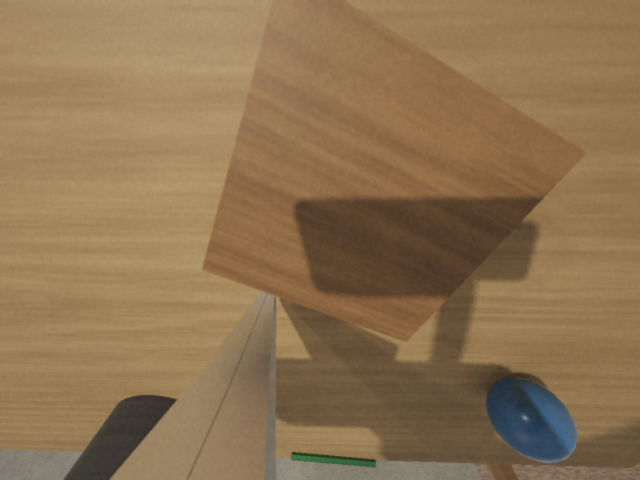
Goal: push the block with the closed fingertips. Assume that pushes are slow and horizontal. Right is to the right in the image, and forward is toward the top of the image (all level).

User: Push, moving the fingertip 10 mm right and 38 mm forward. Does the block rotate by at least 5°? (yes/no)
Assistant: yes

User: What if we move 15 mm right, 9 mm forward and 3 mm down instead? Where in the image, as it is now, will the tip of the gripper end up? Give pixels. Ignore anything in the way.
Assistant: [304, 274]

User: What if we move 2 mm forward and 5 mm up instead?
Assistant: [268, 299]

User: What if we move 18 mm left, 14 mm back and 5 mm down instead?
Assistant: [238, 309]

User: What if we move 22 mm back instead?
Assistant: [275, 330]
